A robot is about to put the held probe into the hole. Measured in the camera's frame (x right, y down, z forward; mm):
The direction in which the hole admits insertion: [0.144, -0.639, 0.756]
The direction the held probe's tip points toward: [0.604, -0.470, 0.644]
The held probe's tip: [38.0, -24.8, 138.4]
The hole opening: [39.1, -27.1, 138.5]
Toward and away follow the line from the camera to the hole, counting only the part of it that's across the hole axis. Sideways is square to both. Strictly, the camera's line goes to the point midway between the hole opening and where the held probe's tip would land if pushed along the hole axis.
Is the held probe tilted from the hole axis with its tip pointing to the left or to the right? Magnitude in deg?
right, 27 degrees
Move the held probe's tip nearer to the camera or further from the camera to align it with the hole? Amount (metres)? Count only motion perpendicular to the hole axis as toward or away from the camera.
nearer, 0.0014 m
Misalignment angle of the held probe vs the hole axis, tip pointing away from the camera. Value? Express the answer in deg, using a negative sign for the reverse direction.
12
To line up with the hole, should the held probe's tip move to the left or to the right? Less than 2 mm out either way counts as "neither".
neither
